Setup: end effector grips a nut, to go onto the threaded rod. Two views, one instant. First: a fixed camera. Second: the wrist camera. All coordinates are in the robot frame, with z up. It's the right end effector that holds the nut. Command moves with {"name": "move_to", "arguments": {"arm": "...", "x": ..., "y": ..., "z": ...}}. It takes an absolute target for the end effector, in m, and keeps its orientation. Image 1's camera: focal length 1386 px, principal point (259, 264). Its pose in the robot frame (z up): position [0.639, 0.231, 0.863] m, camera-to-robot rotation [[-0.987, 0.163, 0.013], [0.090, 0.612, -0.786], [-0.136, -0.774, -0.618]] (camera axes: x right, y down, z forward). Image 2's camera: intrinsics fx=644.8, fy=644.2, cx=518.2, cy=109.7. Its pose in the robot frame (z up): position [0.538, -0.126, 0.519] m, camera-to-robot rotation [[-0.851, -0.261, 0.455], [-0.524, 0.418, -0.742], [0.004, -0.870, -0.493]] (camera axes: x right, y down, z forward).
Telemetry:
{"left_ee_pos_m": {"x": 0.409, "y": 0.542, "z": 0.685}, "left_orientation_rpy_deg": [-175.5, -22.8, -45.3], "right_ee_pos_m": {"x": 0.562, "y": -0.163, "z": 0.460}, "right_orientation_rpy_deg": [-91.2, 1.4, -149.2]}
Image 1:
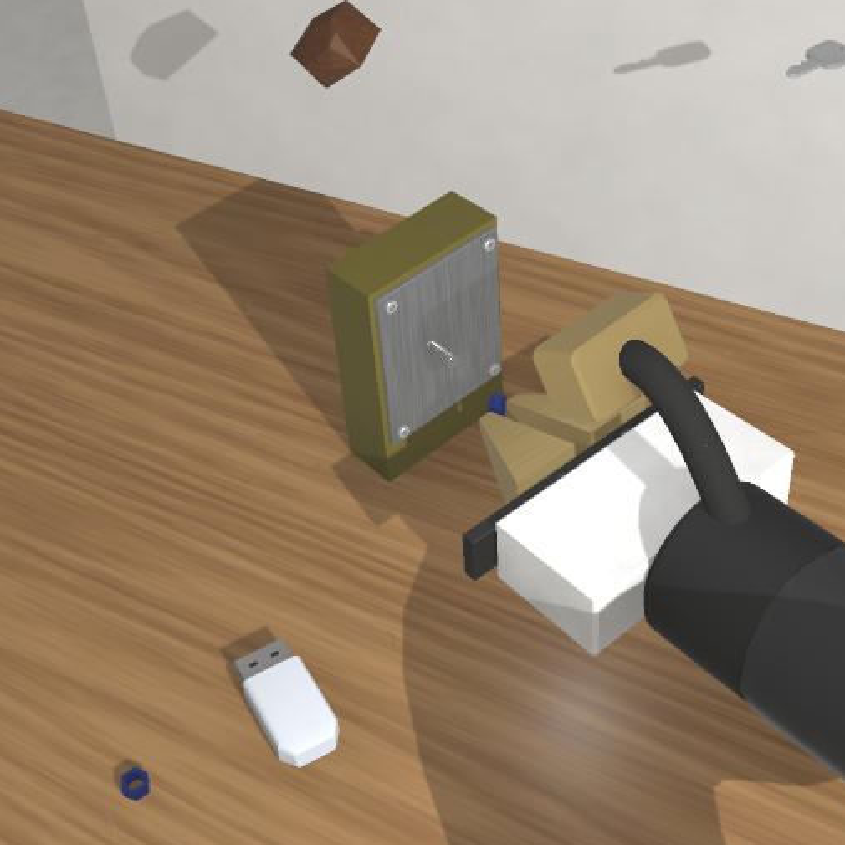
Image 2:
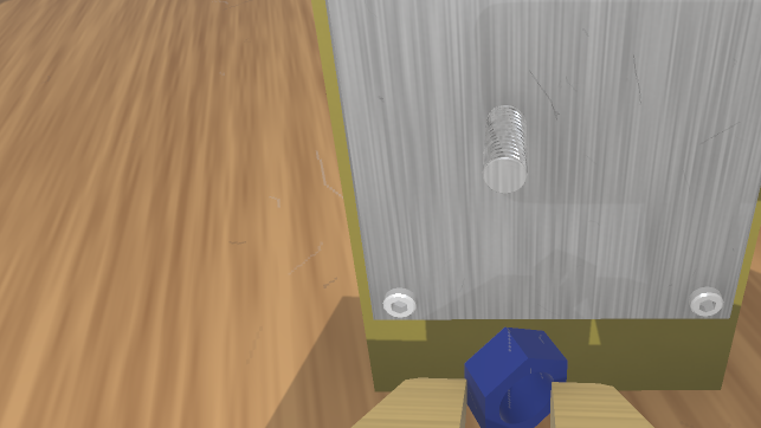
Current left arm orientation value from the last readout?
[-175.5, -22.8, -45.3]

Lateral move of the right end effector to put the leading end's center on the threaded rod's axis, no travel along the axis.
{"name": "move_to", "arguments": {"arm": "right", "x": 0.562, "y": -0.163, "z": 0.470}}

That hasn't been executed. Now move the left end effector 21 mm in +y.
{"name": "move_to", "arguments": {"arm": "left", "x": 0.409, "y": 0.563, "z": 0.685}}
